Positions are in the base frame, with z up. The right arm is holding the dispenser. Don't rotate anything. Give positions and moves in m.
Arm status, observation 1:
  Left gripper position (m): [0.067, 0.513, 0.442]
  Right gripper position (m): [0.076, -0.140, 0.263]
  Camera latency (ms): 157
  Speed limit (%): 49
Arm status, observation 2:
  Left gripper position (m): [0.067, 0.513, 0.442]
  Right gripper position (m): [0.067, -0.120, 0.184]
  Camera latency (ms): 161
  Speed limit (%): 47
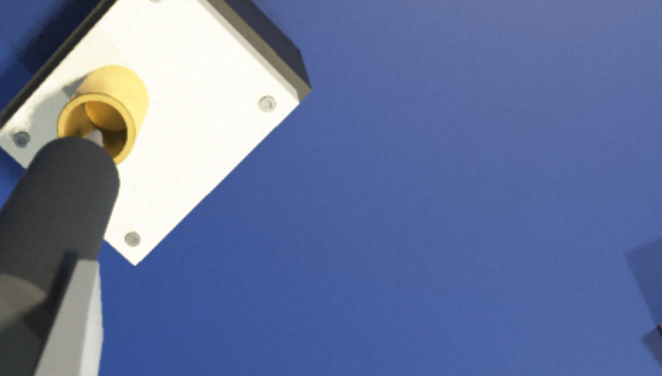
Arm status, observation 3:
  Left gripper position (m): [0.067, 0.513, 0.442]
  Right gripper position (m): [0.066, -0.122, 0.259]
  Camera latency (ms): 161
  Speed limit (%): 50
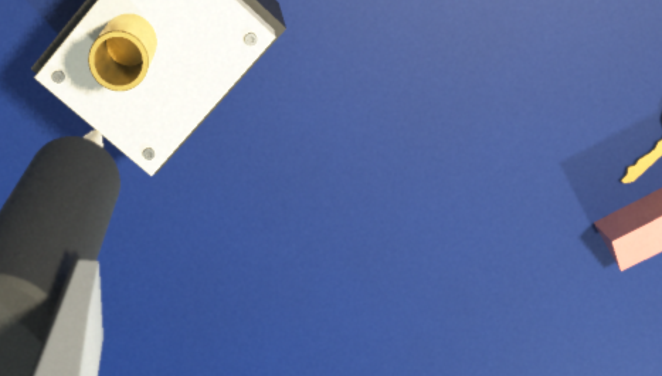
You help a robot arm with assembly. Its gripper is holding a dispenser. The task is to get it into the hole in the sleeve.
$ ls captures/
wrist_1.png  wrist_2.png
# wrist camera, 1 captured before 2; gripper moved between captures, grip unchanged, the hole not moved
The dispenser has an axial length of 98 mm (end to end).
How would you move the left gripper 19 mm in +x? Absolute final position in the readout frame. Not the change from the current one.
[0.086, 0.513, 0.442]
